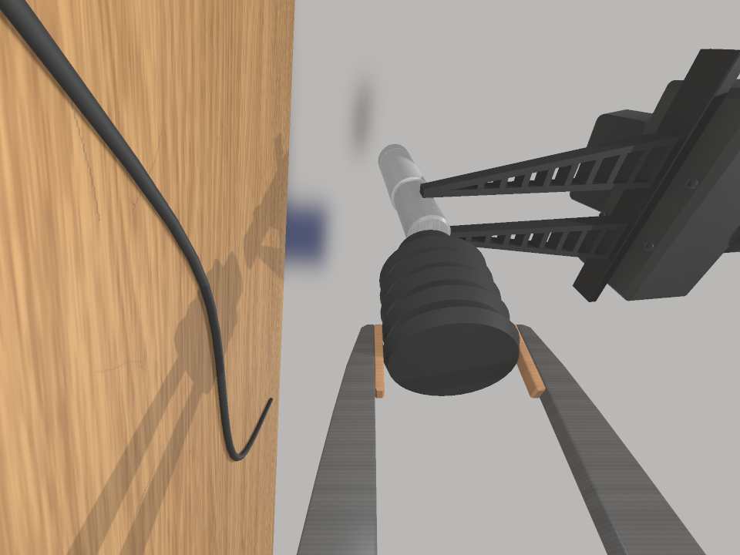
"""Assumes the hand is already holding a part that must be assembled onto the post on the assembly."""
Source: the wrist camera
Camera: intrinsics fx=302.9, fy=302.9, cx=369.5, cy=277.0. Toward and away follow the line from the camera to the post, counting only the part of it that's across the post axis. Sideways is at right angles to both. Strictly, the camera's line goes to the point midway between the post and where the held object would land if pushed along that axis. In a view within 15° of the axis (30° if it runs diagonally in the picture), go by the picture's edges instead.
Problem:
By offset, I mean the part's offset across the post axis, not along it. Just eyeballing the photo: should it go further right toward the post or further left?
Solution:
It should go further right.

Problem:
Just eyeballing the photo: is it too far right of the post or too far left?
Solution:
It's too far left.

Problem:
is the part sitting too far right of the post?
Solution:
no

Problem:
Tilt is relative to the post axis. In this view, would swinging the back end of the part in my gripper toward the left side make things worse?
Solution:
Yes

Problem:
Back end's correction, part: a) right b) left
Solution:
a

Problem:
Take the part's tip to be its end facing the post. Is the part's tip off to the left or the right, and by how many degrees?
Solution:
The right, 6°

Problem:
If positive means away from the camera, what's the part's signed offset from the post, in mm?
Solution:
-2.1 mm

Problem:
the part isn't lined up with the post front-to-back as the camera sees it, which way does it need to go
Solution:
back, away from the camera
